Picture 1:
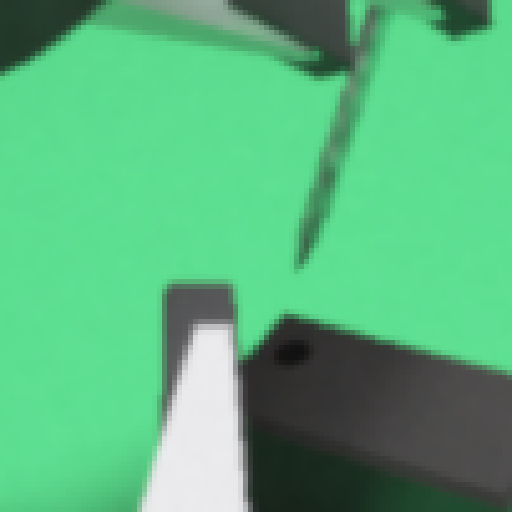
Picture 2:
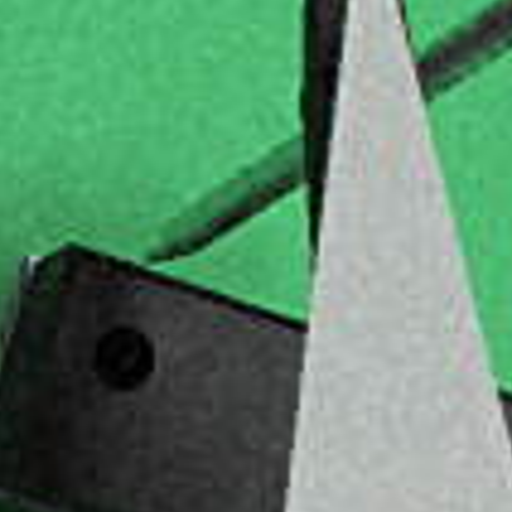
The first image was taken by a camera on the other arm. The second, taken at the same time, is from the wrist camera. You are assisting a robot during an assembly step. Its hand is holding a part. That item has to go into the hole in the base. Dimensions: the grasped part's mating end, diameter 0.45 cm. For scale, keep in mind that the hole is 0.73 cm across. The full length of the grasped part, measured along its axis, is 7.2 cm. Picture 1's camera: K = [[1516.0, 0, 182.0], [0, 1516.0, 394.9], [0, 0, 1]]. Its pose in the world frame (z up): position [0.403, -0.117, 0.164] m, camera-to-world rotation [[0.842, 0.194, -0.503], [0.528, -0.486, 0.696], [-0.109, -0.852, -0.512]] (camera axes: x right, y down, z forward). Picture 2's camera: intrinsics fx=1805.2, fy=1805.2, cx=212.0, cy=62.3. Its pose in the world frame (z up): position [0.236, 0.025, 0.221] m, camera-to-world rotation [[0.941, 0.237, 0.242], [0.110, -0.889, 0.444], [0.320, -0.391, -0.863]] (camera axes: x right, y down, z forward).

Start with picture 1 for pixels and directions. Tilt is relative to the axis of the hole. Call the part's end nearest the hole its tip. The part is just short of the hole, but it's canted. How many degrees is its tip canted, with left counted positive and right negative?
+29°

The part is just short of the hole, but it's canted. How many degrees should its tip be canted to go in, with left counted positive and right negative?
-29°

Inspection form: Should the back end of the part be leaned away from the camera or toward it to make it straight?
The back end should be leaned 8° toward the camera.

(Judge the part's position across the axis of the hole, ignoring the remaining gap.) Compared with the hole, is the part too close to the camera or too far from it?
Too far

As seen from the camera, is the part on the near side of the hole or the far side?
far
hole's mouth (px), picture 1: x=292, y=353
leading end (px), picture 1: x=297, y=272
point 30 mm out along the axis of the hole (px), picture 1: x=256, y=216
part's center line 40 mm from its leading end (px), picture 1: x=365, y=59
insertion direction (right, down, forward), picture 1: [0.24, 0.73, 0.64]
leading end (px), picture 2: x=146, y=261
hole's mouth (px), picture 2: x=124, y=358
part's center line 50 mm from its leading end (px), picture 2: x=466, y=49
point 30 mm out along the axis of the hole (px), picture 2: x=191, y=346
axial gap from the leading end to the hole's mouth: 10 mm
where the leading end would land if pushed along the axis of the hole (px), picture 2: x=125, y=269
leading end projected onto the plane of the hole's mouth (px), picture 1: x=308, y=316
